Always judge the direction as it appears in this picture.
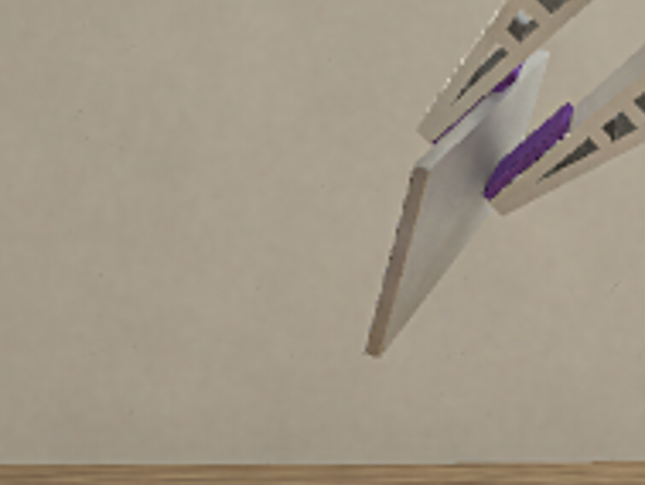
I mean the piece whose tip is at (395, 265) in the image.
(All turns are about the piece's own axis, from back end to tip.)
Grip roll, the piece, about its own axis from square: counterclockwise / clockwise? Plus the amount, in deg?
31° counterclockwise
